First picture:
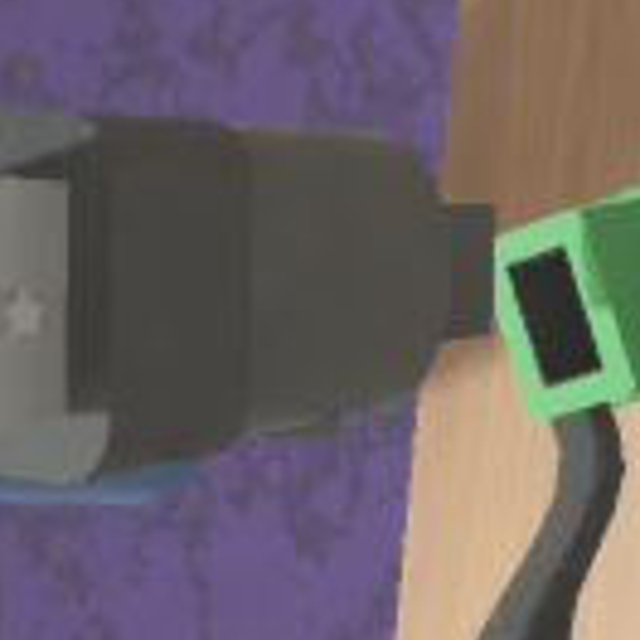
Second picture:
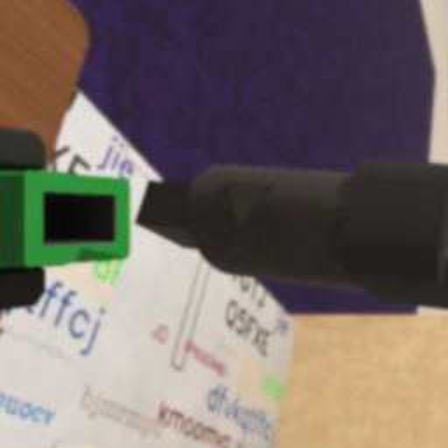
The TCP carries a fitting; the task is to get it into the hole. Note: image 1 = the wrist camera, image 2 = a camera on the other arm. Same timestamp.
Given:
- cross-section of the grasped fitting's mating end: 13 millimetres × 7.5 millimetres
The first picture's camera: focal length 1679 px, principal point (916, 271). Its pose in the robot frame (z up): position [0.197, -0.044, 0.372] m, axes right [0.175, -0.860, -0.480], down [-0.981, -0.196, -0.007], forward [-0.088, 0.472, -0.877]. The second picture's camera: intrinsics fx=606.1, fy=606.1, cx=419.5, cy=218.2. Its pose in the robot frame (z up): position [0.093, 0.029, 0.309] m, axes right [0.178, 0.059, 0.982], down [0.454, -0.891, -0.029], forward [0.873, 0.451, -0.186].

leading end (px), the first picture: (464, 266)
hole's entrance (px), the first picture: (554, 317)
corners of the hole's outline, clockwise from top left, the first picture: (506, 266), (563, 246), (602, 368), (545, 386)
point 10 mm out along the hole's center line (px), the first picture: (492, 333)
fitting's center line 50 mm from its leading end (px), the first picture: (33, 293)
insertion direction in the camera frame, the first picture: [0.41, -0.14, 0.90]
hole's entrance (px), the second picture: (82, 218)
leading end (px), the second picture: (164, 215)
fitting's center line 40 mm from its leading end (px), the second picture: (389, 236)
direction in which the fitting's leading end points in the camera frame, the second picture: [-0.96, -0.08, 0.26]
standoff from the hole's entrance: 10 mm
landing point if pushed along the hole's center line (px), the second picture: (117, 215)
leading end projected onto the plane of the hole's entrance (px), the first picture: (529, 253)
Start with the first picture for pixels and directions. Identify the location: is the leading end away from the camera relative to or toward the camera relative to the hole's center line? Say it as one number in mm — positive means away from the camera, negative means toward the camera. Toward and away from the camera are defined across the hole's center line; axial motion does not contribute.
1
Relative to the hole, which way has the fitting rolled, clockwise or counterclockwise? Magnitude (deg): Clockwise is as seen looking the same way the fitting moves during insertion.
clockwise, 20 degrees
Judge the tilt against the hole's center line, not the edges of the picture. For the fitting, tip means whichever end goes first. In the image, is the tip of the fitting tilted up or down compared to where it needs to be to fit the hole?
down
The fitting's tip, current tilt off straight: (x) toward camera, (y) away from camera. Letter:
y
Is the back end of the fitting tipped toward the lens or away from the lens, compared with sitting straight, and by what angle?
Toward the lens, 4°
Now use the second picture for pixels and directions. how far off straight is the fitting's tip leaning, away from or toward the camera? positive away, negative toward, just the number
-4°
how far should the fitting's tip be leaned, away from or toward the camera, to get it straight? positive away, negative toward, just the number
+4°
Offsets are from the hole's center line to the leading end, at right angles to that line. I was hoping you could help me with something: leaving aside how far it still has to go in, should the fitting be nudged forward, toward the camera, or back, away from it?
forward
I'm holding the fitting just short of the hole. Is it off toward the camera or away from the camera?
It's off away from the camera.
